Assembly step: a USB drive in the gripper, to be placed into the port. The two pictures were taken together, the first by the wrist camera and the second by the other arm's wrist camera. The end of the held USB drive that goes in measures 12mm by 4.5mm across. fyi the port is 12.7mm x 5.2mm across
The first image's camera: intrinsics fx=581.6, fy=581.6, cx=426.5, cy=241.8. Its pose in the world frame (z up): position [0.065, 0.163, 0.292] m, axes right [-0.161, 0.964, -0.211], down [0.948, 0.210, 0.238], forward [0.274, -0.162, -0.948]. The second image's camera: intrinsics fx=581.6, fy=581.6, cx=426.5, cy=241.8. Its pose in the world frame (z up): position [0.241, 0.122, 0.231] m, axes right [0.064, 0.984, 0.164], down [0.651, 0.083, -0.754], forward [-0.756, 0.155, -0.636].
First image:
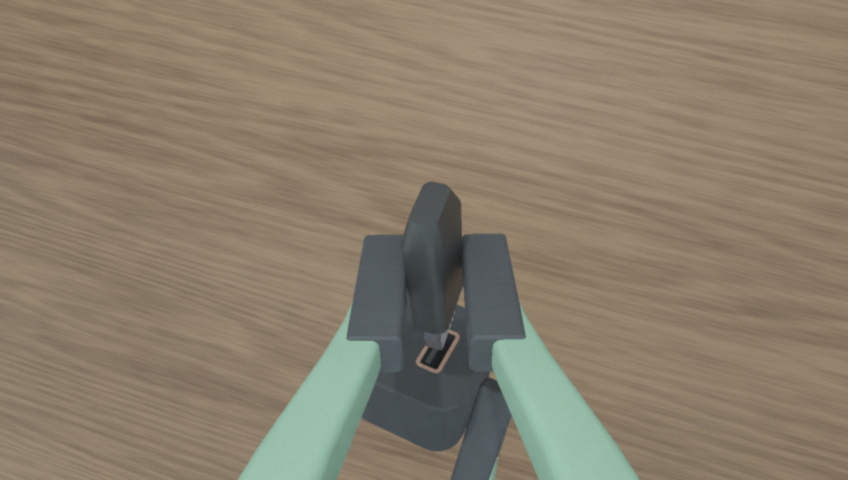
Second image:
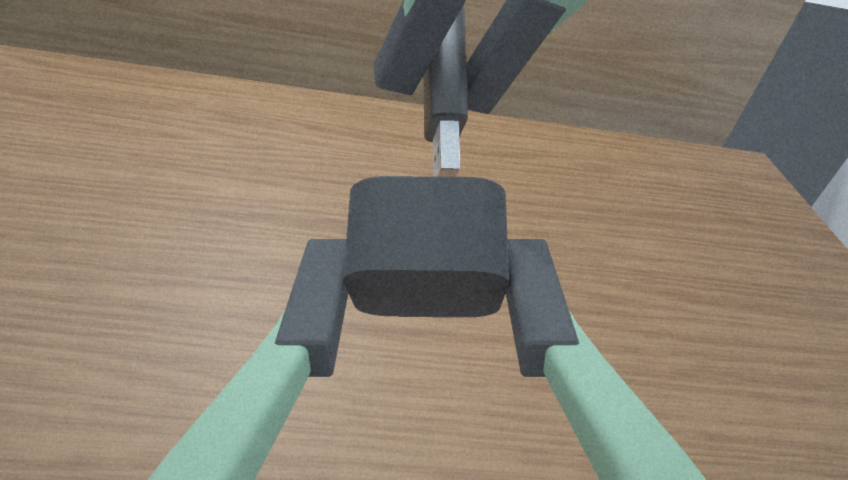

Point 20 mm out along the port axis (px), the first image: (443, 299)
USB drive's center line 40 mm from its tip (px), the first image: (432, 229)
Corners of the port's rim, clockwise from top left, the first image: (439, 329), (456, 336), (436, 370), (418, 362)
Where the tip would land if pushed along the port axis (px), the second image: (446, 210)
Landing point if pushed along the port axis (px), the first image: (438, 349)
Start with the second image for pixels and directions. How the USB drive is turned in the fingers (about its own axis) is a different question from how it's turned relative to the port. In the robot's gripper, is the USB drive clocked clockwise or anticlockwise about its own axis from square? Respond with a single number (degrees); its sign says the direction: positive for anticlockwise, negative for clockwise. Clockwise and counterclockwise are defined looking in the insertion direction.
-18
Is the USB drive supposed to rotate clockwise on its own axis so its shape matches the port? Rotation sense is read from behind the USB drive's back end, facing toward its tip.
Yes
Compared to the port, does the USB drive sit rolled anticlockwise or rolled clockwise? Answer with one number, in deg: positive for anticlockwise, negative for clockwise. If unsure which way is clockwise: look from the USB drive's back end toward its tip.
8
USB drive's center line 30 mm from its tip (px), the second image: (443, 62)
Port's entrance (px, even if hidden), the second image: (445, 210)
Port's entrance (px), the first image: (438, 349)
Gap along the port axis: 8.8 mm
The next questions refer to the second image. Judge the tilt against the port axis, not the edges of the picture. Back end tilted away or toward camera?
toward
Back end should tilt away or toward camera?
away
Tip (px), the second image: (446, 177)
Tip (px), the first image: (440, 328)
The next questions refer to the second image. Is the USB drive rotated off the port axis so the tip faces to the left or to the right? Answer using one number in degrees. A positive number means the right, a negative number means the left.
2
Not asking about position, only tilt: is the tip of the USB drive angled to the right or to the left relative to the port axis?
Right
